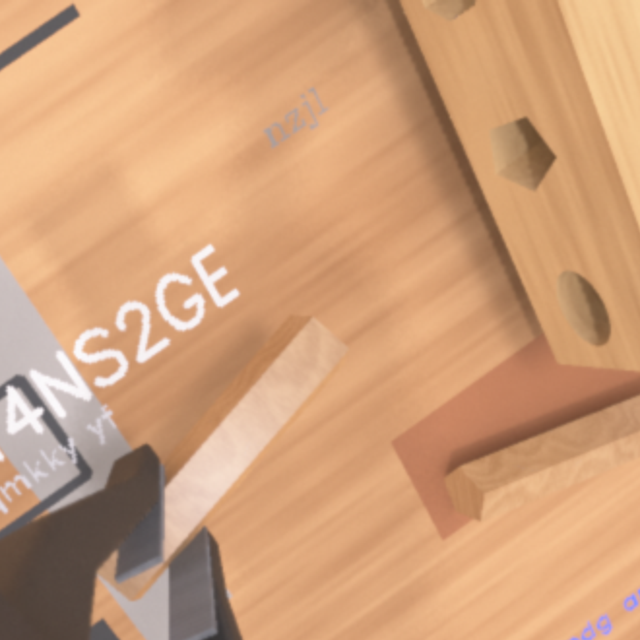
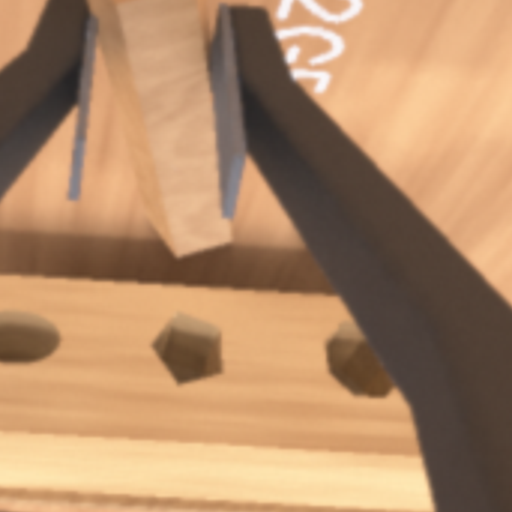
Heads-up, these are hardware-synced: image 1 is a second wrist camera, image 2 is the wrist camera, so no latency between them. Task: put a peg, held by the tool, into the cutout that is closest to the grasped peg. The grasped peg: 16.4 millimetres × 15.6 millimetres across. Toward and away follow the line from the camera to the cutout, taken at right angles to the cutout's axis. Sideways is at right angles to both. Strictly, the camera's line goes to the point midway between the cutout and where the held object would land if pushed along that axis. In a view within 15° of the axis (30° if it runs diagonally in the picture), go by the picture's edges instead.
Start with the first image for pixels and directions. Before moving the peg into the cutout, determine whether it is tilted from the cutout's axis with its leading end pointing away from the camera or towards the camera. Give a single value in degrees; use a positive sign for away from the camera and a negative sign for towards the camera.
-4
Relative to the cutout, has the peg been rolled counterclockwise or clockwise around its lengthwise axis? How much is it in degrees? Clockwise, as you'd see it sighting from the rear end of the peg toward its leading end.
Clockwise, 3°
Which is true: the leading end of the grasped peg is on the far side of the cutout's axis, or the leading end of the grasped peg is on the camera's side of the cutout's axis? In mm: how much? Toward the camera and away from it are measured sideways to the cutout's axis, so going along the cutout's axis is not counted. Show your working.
The first image: leading end at (321, 337), cutout at (519, 154)
The second image: leading end at (193, 214), cutout at (189, 347)
Let g be the gap along the axis, d the offset away from the first image's camera, and s the offset downward in the first image
s ≈ 6.5 mm
In the first image it looks 46.1 mm out along the axis: 0.78 g + 0.63 d - 0.02 s = 46.1
In the second image it looks -7.5 mm across the axis (right is positive): -0.62 d - 0.79 s = -7.5
Solving: g = 56.2 mm, d = 3.8 mm
Answer: Far side, 3.8 mm
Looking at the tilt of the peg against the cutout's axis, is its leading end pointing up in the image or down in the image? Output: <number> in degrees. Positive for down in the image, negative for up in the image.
-13
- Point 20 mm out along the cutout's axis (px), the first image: (445, 209)
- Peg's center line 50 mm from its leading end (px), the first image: (171, 510)
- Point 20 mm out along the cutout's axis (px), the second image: (203, 310)
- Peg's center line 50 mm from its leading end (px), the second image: (160, 48)
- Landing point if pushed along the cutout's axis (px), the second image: (156, 338)
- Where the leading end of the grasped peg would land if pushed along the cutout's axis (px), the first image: (526, 187)
